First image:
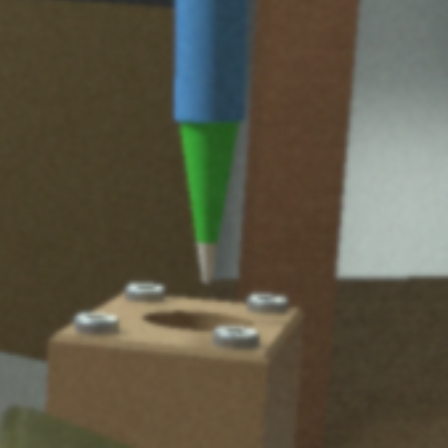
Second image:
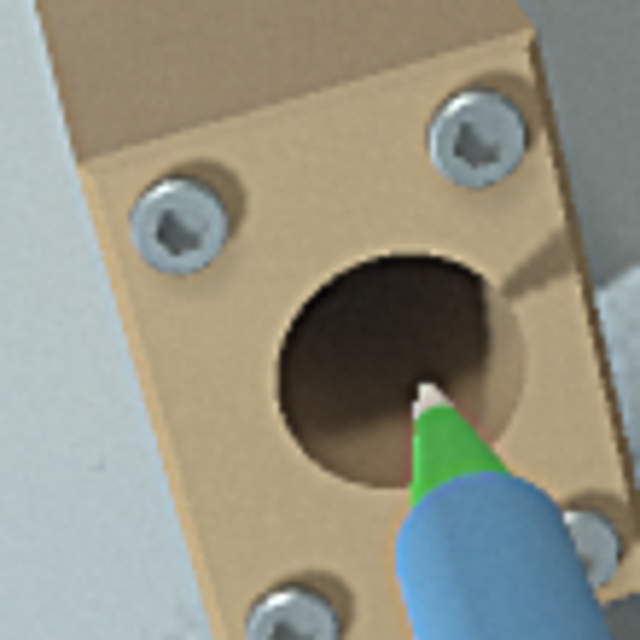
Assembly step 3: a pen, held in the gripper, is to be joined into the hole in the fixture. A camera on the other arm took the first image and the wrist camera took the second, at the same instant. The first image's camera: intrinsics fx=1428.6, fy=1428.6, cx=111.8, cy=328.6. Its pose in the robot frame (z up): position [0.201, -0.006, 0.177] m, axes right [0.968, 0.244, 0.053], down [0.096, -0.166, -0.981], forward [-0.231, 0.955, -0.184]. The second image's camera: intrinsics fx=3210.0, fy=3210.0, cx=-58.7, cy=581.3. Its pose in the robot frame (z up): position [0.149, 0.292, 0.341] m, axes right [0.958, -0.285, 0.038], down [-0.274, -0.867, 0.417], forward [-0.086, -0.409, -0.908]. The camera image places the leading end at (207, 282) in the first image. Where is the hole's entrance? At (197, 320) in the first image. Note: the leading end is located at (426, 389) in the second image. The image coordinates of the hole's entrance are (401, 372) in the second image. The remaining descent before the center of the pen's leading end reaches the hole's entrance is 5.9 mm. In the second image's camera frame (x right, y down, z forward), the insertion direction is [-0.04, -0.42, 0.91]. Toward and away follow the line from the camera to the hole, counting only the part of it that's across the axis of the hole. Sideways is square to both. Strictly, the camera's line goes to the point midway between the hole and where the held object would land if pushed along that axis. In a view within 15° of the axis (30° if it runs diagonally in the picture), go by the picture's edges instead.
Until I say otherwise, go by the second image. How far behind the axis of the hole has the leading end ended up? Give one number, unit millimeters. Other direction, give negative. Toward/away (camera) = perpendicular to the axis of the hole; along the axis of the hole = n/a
-0.7
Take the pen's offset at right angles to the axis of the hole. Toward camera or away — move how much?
0.7 mm away from the camera.
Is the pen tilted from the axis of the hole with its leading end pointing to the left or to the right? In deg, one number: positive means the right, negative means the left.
3
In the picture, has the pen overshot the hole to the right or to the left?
It has overshot to the right.
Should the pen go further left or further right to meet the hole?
left
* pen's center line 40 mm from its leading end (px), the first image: (211, 13)
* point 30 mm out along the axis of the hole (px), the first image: (210, 122)
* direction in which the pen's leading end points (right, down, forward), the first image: [0.00, 0.98, 0.19]
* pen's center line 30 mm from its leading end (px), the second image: (496, 593)
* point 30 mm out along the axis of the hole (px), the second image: (485, 553)
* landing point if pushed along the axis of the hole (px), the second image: (411, 358)
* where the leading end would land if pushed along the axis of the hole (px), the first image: (204, 320)
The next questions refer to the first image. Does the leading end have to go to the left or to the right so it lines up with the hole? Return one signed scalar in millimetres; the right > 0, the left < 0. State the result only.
-1.0
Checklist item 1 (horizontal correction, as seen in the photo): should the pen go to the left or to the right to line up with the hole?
Left
